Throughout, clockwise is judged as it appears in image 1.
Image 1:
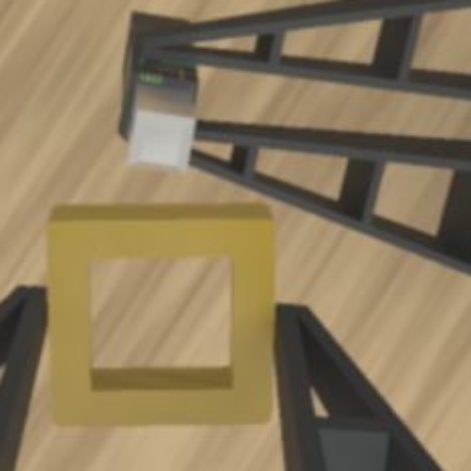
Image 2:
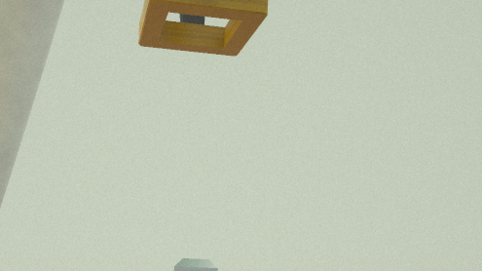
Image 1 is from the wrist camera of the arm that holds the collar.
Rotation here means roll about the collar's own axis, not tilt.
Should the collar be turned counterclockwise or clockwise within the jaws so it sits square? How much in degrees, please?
4 degrees clockwise
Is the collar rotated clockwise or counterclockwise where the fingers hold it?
counterclockwise
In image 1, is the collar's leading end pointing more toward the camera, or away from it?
away
